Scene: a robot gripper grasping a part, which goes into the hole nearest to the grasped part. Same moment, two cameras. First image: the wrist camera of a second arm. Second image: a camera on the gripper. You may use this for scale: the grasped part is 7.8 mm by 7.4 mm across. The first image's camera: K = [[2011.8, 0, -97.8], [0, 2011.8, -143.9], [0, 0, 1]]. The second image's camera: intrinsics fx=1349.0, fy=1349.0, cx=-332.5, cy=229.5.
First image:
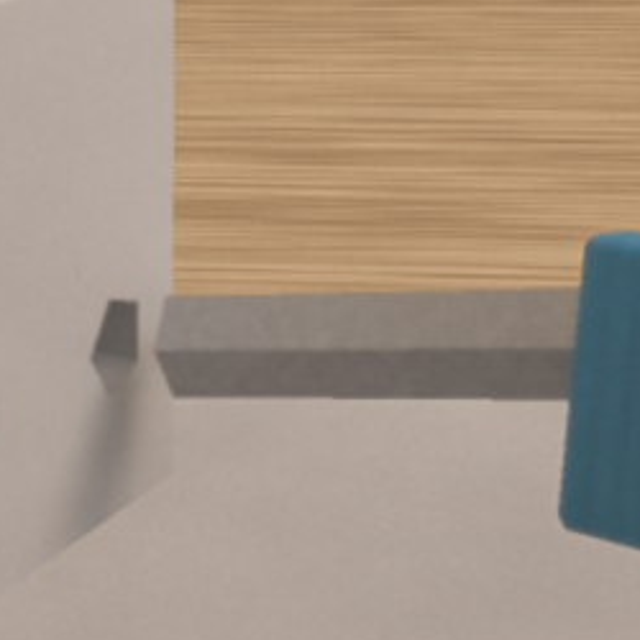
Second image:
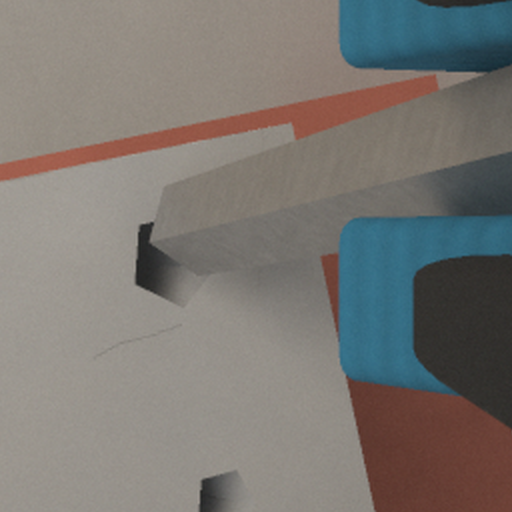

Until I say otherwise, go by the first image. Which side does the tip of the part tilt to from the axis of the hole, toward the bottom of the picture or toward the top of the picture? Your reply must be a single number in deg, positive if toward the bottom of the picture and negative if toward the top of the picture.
12

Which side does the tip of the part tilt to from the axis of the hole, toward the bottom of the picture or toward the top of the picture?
down

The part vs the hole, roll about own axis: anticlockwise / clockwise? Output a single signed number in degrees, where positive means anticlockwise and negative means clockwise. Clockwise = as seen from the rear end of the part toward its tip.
-11

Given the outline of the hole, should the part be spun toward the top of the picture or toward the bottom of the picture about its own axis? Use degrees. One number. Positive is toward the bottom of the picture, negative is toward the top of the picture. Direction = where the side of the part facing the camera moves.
11

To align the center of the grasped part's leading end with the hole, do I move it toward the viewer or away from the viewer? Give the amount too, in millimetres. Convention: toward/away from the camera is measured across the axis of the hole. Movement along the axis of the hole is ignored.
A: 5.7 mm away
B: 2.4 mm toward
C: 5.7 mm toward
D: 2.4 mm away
B

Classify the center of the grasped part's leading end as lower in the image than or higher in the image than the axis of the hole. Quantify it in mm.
higher, 0.9 mm

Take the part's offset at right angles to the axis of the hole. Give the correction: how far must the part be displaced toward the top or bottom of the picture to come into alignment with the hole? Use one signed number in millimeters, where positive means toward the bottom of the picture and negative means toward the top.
+0.9 mm

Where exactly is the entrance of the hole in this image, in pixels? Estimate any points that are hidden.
[117, 343]

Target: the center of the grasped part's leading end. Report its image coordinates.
[175, 345]

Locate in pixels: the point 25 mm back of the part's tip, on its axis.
[490, 342]

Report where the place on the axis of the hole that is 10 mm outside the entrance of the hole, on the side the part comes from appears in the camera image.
[231, 369]

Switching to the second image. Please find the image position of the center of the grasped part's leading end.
[195, 226]

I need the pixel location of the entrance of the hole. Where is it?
[173, 259]

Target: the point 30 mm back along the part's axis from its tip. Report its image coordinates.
[405, 171]

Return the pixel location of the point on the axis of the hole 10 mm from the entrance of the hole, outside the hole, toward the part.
[249, 254]

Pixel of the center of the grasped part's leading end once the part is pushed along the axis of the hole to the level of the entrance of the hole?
[168, 228]

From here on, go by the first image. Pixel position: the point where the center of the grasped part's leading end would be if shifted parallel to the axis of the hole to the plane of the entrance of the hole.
[133, 335]

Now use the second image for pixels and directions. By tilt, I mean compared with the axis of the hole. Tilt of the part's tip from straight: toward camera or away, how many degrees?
Away, 11°
